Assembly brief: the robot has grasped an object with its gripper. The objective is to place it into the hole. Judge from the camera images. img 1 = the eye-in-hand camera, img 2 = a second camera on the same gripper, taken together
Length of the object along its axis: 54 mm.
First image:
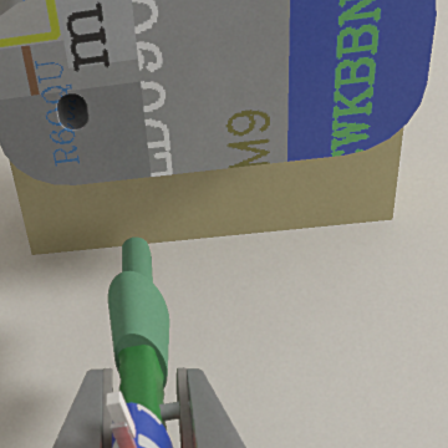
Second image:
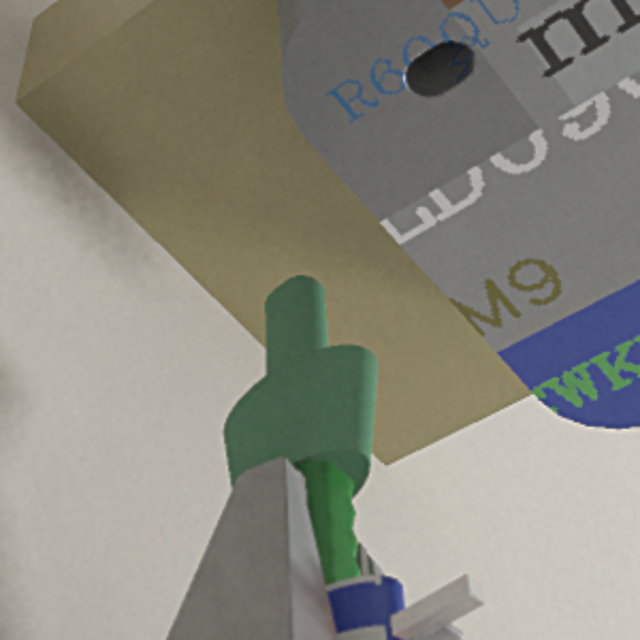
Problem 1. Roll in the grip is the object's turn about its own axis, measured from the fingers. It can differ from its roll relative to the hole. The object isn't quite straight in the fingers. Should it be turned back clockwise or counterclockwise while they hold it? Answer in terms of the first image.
It should be turned back clockwise, 14 degrees.
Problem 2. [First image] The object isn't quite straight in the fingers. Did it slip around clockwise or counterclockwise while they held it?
It slipped around counterclockwise, 14 degrees.
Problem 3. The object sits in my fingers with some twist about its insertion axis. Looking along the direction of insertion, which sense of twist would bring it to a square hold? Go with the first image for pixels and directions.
Clockwise
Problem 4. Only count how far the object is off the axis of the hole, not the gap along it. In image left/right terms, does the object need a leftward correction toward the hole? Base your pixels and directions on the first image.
Yes
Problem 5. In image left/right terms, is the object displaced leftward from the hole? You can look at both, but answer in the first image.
No
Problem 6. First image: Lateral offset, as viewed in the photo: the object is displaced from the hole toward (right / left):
Right
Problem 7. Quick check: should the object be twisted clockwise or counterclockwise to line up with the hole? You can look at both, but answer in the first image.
clockwise
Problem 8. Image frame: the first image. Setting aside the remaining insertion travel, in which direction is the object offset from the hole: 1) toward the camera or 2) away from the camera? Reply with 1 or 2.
2
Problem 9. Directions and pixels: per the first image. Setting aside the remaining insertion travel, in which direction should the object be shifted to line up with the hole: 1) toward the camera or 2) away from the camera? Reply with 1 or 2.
1
